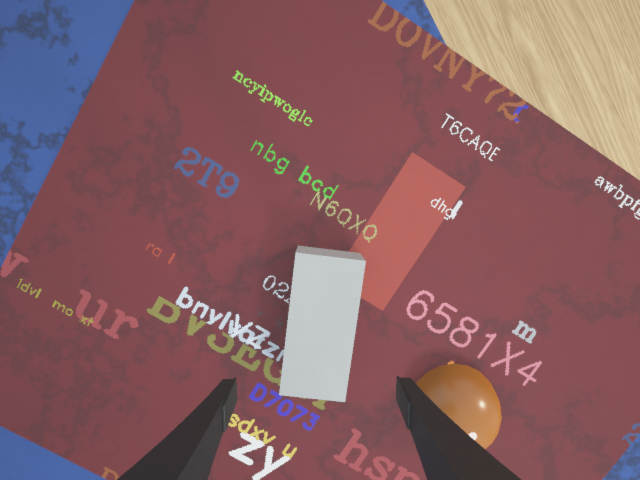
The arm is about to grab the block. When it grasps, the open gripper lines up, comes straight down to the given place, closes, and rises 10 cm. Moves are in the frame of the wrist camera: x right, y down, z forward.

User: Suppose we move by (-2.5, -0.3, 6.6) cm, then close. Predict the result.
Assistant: A finger hits the block on the way in.

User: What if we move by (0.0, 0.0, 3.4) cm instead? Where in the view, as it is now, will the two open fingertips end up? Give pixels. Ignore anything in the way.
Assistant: (253, 358) and (380, 357)

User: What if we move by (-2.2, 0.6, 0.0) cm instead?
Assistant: (184, 403) and (343, 401)

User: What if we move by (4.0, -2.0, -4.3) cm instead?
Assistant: (339, 390) and (573, 388)

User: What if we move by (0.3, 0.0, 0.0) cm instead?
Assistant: (245, 389) and (403, 387)

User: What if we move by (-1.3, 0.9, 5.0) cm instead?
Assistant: (235, 364) and (351, 363)

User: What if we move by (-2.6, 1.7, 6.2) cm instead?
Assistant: (220, 369) and (329, 368)
